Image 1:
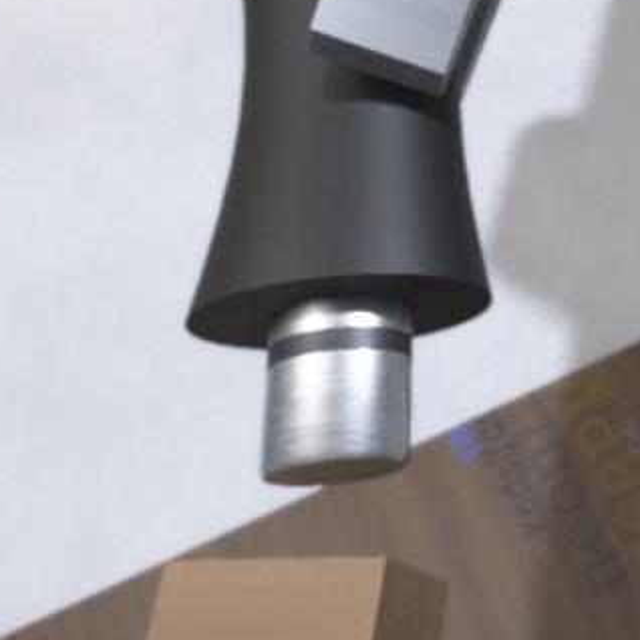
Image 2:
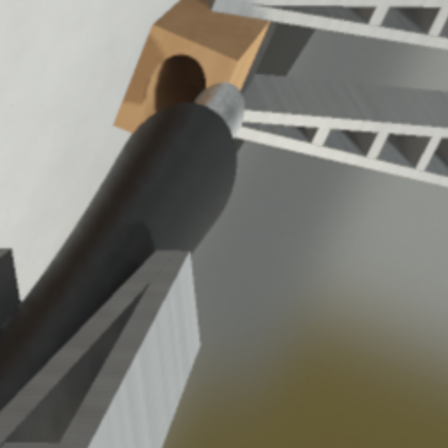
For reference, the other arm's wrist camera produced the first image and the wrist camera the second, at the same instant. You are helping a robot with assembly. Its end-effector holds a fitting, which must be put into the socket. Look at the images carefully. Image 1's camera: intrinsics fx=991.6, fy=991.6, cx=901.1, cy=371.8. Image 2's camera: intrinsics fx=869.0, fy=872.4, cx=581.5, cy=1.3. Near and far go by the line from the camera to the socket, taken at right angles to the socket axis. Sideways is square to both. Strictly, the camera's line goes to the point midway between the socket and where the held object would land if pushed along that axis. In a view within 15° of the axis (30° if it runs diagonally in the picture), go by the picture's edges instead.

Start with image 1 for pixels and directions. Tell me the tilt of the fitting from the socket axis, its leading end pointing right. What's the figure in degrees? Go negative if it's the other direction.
7
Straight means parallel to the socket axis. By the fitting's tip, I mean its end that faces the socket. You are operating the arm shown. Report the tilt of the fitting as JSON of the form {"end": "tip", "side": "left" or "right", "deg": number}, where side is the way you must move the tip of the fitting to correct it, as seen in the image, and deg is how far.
{"end": "tip", "side": "left", "deg": 7}
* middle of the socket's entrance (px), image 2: (174, 93)
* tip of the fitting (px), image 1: (335, 472)
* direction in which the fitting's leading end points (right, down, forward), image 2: [0.01, -0.46, 0.89]
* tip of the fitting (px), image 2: (218, 114)
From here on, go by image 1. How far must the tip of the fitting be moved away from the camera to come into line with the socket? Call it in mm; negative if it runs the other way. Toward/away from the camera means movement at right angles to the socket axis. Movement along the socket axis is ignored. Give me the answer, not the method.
7.5
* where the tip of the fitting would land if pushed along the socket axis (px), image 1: (319, 555)
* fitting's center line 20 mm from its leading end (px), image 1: (346, 234)
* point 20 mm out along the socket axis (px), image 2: (100, 178)
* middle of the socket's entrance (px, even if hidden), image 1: (317, 572)
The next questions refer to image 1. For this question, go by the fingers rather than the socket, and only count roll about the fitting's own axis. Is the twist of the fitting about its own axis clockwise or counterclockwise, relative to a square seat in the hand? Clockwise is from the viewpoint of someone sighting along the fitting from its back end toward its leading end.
clockwise
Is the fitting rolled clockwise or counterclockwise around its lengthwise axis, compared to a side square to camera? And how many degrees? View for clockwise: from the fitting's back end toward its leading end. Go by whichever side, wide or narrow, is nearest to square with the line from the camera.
29° clockwise
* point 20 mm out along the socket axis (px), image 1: (363, 335)
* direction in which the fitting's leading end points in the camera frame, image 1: [0.16, 0.92, -0.35]
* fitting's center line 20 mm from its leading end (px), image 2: (142, 228)
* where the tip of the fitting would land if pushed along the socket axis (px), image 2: (234, 91)
